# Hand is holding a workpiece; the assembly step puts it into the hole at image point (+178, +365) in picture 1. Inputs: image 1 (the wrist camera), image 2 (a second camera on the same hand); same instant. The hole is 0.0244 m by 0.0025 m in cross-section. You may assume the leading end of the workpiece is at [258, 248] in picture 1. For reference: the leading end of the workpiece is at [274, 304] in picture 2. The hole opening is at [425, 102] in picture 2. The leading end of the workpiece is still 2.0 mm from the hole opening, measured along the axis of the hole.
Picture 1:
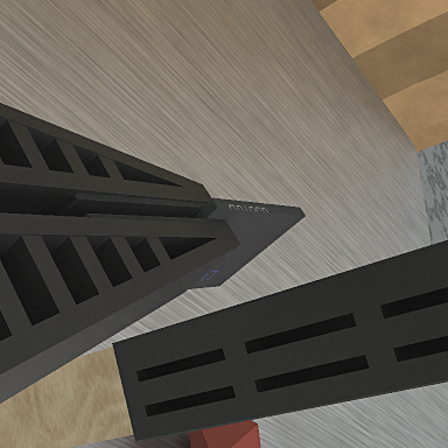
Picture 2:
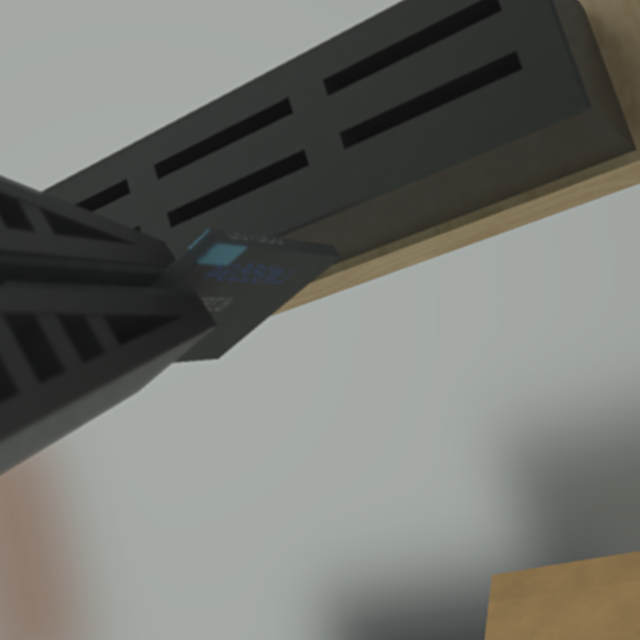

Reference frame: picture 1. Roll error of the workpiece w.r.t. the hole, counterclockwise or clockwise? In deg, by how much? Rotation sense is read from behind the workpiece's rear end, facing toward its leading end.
19° counterclockwise

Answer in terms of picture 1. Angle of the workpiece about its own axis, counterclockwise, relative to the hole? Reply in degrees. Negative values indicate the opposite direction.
19

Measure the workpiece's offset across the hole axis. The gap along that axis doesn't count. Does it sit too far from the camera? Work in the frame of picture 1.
No.

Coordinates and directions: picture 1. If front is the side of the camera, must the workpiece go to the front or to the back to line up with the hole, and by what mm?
To the back, 25.4 mm.
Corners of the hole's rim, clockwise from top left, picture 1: [136, 371], [222, 347], [225, 359], [138, 382]
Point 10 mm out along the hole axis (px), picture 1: [151, 372]
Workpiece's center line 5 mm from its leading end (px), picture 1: [246, 248]
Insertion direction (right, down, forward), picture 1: [0.57, 0.00, 0.82]
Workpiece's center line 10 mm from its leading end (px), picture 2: [238, 304]
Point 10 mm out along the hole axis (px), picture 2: [398, 87]
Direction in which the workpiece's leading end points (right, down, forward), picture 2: [0.58, -0.01, 0.81]
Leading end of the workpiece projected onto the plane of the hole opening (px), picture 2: [280, 304]
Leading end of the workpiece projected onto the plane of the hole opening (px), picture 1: [263, 248]

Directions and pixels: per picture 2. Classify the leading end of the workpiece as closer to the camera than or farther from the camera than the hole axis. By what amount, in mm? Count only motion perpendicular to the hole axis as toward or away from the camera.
13.1 mm farther

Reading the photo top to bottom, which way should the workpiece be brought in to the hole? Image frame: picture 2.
Toward the top

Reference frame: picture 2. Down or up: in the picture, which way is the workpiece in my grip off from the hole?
down
